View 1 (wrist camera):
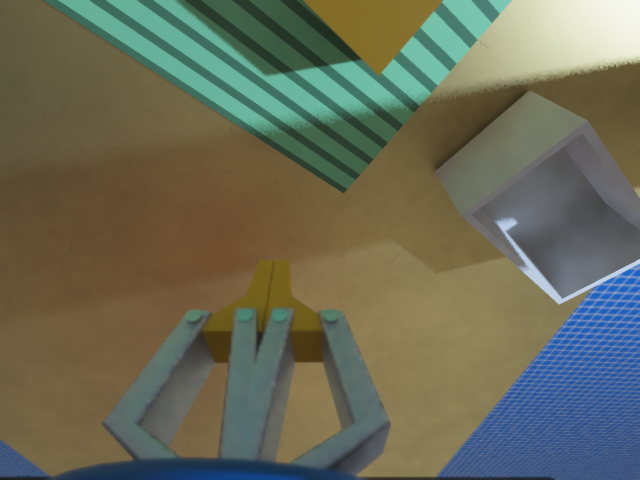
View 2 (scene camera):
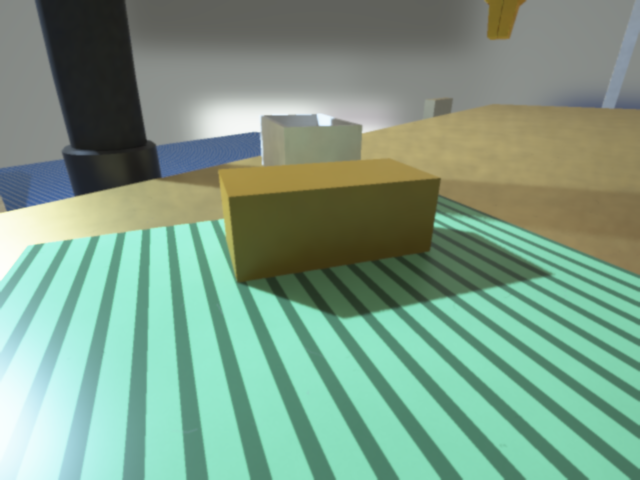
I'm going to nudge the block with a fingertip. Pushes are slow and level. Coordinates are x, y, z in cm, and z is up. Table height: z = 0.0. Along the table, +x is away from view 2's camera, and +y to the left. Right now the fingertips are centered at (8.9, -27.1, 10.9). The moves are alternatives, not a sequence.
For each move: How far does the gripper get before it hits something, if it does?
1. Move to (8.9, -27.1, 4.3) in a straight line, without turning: All the way
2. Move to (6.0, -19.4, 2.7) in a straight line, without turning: About 9.7 cm
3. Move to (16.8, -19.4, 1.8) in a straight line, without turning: About 10.8 cm
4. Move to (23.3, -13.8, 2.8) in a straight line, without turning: About 15.2 cm
